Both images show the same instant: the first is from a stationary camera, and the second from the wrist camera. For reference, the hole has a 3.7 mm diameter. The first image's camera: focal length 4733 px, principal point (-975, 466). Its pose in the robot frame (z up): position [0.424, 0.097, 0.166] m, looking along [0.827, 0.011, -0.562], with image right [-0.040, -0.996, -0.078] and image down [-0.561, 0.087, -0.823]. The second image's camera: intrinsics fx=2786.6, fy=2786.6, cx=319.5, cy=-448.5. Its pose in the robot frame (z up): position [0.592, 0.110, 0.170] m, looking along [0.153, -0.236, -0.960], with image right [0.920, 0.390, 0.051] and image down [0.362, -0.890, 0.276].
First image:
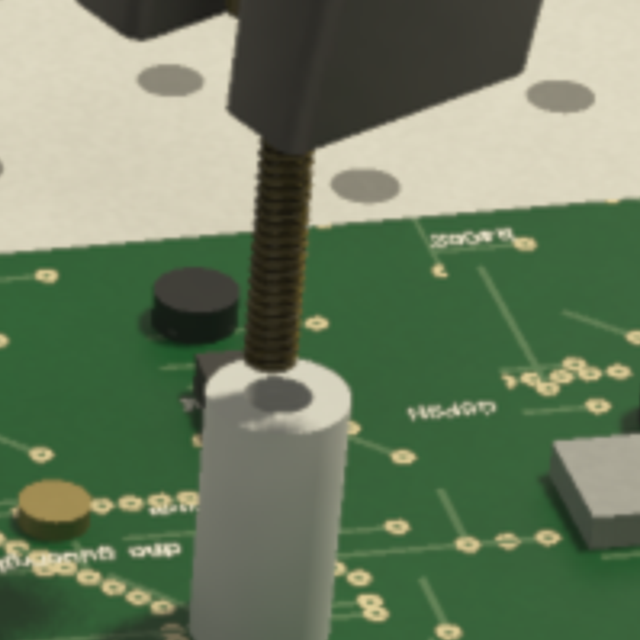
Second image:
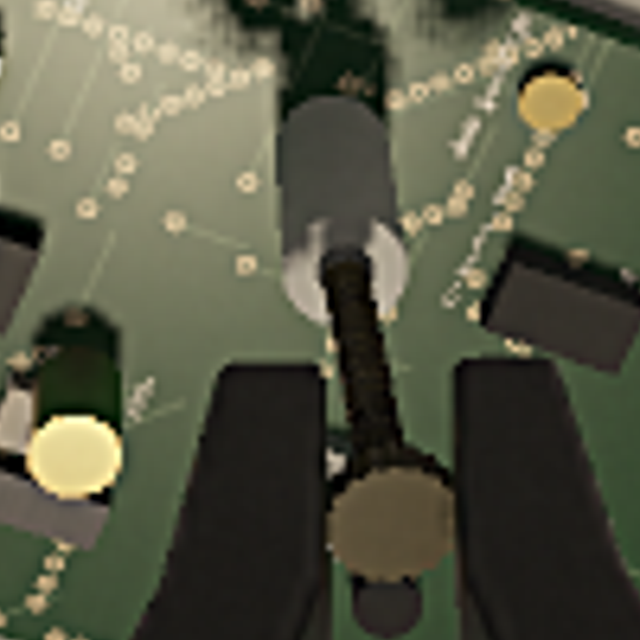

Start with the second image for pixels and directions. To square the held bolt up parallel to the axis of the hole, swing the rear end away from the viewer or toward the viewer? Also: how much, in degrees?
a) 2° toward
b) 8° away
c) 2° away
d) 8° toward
a

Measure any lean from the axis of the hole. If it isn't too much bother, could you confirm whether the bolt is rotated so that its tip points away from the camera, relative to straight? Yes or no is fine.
No

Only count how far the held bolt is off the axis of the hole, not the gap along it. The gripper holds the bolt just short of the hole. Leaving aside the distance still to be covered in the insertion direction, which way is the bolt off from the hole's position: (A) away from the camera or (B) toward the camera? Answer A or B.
B

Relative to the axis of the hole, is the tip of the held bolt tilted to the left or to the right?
left

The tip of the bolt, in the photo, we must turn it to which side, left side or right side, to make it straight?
right

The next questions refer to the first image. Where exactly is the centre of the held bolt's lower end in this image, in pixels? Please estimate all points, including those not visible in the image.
(269, 361)

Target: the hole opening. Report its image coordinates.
(278, 395)

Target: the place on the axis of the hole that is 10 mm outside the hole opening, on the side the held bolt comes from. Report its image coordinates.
(291, 238)

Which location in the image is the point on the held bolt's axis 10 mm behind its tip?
(282, 197)

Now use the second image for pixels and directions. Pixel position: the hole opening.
(345, 271)

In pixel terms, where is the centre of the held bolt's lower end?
(346, 280)

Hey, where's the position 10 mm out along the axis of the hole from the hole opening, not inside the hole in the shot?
(355, 362)

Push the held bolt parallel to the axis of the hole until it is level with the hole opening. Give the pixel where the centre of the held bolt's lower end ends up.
(344, 258)

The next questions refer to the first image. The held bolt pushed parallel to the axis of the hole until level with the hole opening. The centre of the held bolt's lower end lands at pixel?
(266, 400)
